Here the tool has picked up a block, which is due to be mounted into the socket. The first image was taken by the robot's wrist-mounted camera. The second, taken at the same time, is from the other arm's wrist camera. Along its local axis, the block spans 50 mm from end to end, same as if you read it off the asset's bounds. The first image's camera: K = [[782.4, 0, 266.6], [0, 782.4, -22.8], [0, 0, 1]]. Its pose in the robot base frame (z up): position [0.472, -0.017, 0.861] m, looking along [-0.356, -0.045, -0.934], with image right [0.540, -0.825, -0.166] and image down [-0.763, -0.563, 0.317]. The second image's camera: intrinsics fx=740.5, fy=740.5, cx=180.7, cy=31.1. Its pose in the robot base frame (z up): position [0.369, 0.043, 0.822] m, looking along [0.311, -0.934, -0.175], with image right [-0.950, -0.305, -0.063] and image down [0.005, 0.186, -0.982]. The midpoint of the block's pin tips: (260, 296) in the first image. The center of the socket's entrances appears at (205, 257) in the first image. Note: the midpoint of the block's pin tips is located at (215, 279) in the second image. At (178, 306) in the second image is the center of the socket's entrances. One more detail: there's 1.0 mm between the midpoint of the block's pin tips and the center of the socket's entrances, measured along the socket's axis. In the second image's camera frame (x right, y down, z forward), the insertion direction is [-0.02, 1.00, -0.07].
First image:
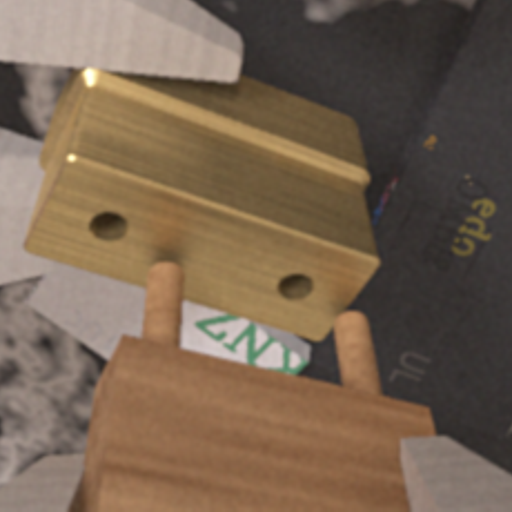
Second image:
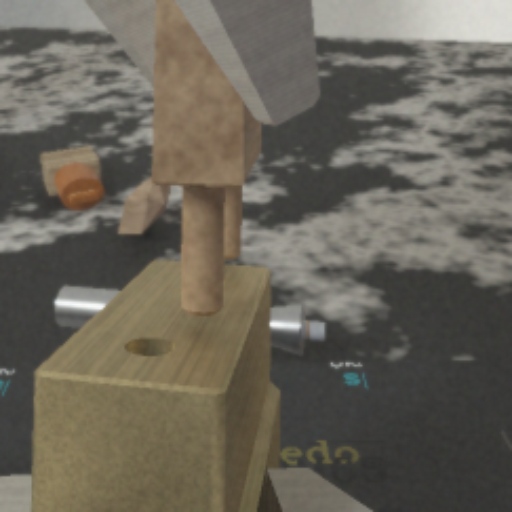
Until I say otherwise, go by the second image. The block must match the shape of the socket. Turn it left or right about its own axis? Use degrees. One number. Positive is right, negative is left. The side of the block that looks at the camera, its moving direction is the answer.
-3
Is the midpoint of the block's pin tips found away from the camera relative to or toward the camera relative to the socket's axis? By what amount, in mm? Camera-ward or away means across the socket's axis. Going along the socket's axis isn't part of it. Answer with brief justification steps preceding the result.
The second image: leading end at (215, 279), socket at (178, 306)
The first image: leading end at (260, 296), socket at (205, 257)
Let g be the gap along the axis, d the offset away from the second image's camera, and s the offset to the right in the second image
s ≈ 4.7 mm
In the second image it looks 3.6 mm out along the axis: 0.96 g + 0.28 d - 0.01 s = 3.6
In the first image it looks 8.1 mm across the axis (right is positive): 0.97 d - 0.23 s = 8.1
Solving: g = 1.0 mm, d = 9.5 mm
Answer: away, 9.5 mm
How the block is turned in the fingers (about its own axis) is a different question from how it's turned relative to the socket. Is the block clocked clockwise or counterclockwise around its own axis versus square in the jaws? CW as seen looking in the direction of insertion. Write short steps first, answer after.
Across its leading end, its midline runs from (197, 278) to (232, 280)
Square in the fingers, that would run from (197, 280) to (232, 278)
So it's rolled about 23° clockwise
Answer: clockwise
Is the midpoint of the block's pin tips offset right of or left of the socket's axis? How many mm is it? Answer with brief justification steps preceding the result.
Leading end at (215, 279), socket at (178, 306)
Gap along the axis ≈ 1.0 mm
Pushed straight in, it lands at (215, 287)
Its miss has a component of 35.7 px right
Scale that way ≈ 7.66 px/mm
Offset = 35.7 / 7.66 = 4.7 mm
Answer: right, 4.7 mm
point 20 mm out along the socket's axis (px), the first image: (202, 388)
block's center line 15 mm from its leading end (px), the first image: (266, 393)
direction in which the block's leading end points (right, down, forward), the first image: [-0.05, -0.45, 0.89]
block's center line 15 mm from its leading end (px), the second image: (216, 169)
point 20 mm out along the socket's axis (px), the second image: (181, 144)
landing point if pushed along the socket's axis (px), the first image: (260, 291)
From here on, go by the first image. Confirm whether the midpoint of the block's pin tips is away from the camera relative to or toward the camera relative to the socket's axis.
away
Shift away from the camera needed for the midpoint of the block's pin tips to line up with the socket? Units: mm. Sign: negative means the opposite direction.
-7.0
